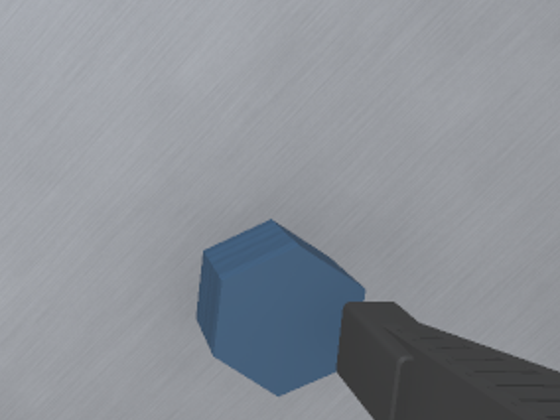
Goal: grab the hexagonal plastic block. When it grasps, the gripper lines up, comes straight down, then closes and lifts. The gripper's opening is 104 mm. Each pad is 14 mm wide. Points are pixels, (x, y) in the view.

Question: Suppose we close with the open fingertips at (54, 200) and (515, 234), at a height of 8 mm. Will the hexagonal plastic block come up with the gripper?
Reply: No.
